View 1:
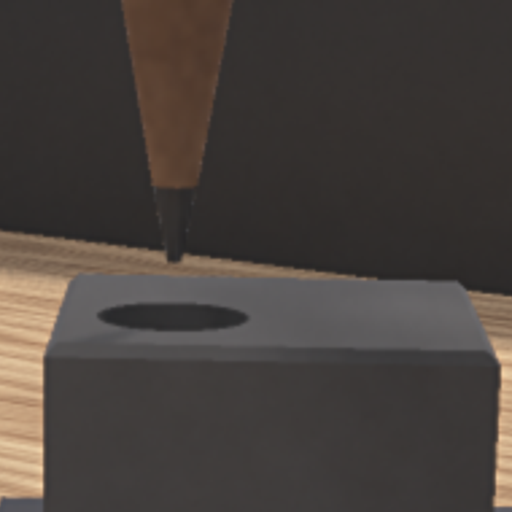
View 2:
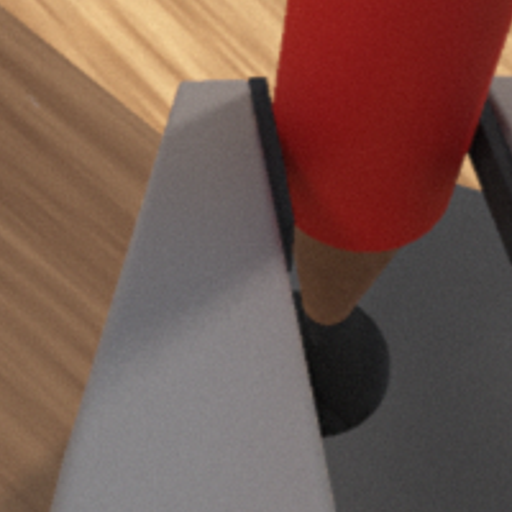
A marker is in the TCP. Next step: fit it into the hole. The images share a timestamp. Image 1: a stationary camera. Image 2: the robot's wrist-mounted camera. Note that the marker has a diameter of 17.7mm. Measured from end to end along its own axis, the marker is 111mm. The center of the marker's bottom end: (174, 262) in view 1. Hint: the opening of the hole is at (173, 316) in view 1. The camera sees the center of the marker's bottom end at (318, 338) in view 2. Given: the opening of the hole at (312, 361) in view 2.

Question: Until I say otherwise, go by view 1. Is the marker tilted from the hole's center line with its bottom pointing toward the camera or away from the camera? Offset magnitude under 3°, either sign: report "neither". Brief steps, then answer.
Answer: If it were straight, the marker would be seen about 80° from end-on
It's seen about 80° from end-on
Its rear end leans 80 - 80 = 0°
=> neither
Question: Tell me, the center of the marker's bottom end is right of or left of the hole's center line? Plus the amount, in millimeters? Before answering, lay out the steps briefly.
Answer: Bottom at (174, 262), hole at (173, 316)
Gap along the axis ≈ 6.7 mm
Pushed straight in, it lands at (173, 317)
Its miss has a component of 0.6 px right
Scale that way ≈ 8.27 px/mm
Offset = 0.6 / 8.27 = 0.1 mm
=> 0.1 mm right
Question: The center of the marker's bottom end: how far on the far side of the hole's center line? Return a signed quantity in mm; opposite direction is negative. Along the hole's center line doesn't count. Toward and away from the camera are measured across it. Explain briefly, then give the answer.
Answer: View 1: bottom at (174, 262), hole at (173, 316)
View 2: bottom at (318, 338), hole at (312, 361)
Let g be the gap along the axis, d the offset away from view 1's camera, and s the offset to the right in view 1
s ≈ 0.1 mm
In view 1 it looks 6.5 mm out along the axis: 0.98 g + 0.19 d = 6.5
In view 2 it looks 2.6 mm out along the axis: 0.42 g + 0.91 d - 0.01 s = 2.6
Solving: g = 6.7 mm, d = -0.2 mm
=> -0.2
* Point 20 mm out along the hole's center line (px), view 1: (175, 149)
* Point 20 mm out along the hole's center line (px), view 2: (331, 282)
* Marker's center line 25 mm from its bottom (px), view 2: (344, 230)
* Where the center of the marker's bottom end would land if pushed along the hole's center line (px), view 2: (312, 363)
